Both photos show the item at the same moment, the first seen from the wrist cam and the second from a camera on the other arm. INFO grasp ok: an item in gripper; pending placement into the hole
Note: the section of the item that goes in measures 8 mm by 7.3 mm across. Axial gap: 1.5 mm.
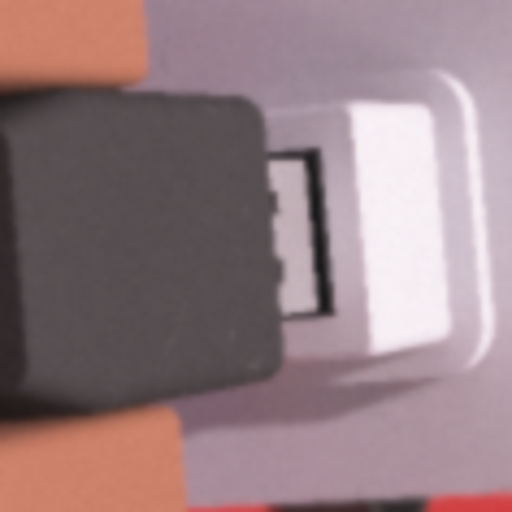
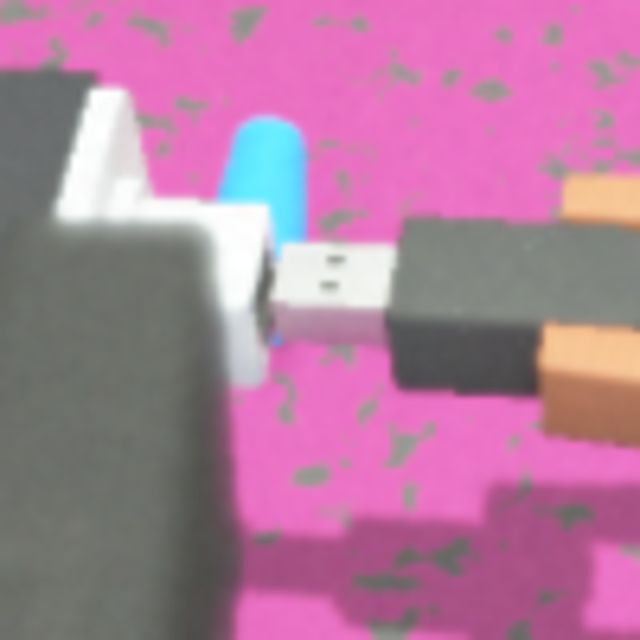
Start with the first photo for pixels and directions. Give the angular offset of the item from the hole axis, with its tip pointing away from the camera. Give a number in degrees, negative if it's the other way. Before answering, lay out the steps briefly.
If it were straight, the item would be seen about 20° from end-on
It's seen about 21° from end-on
Its back end leans 21 - 20 = 1° away from the camera, so its tip points toward the camera
Final answer: -1

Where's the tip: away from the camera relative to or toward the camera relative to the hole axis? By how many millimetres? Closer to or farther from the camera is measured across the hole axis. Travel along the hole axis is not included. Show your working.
The first photo: tip at x=247, y=240, hole at x=255, y=238
The second photo: tip at x=279, y=296, hole at x=265, y=297
Let g be the gap along the axis, d the offset away from the first photo's camera, and s the offset downward in the first photo
s ≈ 0.1 mm
In the first photo it looks 0.4 mm out along the axis: 0.35 g + 0.94 d = 0.4
In the second photo it looks 1.5 mm out along the axis: 0.98 g + 0.15 d + 0.13 s = 1.5
Solving: g = 1.5 mm, d = -0.1 mm
Final answer: Toward, 0.1 mm

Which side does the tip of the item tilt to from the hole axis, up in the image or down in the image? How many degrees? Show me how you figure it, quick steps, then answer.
Tip at x=247, y=240
20 mm back along its center line: x=100, y=251
If it were straight, that would be at x=101, y=253
The difference has a component of 2.6 px up in the image
At about 20.94 px/mm, that's 2.6 / 20.94 = 0.1 mm
Its back end leans asin(0.1 / 20) = 0° that way
Final answer: 0°
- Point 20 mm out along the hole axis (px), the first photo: x=111, y=250
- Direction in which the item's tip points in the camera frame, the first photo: [0.40, -0.02, 0.91]
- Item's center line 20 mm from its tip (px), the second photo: x=477, y=307
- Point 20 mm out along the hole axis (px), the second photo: x=462, y=306
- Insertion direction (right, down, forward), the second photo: [-0.99, -0.06, 0.12]
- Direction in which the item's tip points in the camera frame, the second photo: [-0.99, -0.07, 0.12]
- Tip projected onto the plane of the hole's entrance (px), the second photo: x=265, y=296
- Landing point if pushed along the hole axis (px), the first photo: x=257, y=239
